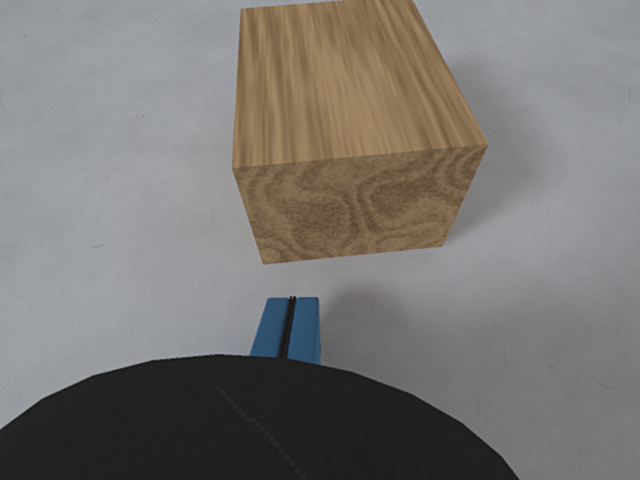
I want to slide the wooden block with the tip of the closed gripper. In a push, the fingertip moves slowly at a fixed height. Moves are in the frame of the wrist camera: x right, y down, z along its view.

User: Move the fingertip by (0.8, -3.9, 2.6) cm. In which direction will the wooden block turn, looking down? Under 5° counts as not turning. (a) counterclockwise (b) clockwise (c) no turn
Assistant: c

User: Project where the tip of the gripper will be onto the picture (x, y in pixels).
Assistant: (322, 193)
